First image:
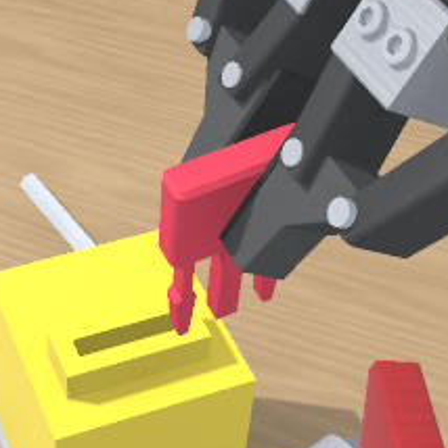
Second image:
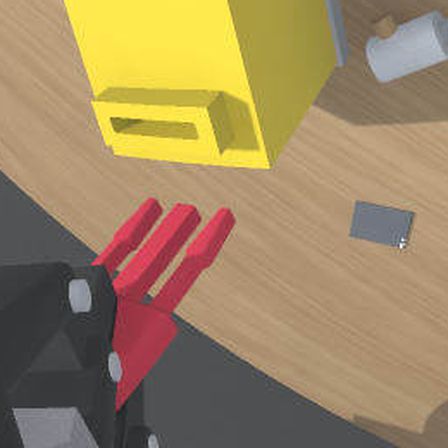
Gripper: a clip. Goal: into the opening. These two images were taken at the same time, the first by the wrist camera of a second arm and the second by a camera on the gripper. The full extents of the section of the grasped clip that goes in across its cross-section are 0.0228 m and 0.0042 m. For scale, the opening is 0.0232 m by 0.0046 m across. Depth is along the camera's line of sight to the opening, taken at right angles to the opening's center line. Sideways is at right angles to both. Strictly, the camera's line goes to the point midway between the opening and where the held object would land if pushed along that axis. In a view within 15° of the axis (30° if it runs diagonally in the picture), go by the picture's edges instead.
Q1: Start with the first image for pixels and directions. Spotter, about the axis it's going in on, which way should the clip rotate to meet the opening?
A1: Clockwise
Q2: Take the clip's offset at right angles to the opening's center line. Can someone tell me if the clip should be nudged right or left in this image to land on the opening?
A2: It should be nudged left.
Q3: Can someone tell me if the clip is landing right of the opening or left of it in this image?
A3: It's landing right of it.
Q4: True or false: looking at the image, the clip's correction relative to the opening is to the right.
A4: False
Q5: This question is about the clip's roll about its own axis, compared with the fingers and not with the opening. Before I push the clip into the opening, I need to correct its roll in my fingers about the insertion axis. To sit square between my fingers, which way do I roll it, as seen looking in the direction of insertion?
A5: Clockwise
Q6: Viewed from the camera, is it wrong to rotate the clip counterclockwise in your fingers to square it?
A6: Yes
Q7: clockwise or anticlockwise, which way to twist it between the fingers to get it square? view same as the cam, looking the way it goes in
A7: clockwise
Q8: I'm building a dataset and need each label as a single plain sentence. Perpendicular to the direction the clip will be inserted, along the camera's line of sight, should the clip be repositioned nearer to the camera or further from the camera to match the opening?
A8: It should be repositioned further from the camera.
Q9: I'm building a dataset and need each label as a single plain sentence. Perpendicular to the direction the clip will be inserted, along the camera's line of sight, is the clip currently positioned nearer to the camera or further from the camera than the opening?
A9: It is positioned nearer to the camera.
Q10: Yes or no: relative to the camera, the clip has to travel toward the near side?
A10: No
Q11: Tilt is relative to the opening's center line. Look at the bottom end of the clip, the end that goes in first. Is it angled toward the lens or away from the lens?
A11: away
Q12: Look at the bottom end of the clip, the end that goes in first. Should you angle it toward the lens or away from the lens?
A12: toward
